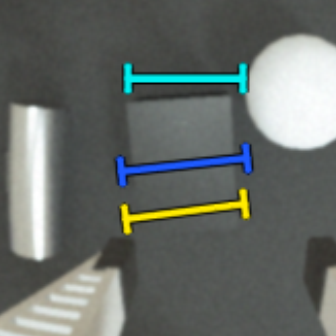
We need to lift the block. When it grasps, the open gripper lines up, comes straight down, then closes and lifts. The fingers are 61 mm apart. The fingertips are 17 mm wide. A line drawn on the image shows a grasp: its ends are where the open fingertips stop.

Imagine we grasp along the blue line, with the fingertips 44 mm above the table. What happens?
The fingers miss it, and close on air.
